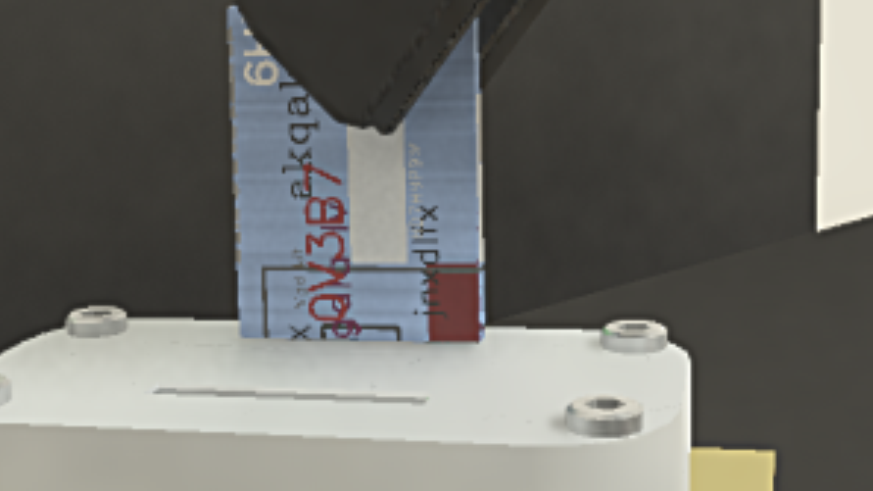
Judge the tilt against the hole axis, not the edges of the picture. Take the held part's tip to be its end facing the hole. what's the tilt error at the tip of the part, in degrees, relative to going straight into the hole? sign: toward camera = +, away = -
+5°

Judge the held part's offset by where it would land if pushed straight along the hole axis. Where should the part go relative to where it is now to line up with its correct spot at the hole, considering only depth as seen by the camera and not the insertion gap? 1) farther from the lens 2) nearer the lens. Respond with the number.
2

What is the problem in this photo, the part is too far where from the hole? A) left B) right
B

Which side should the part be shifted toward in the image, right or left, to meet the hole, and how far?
Left, 7 mm

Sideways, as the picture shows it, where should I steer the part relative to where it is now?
Further left
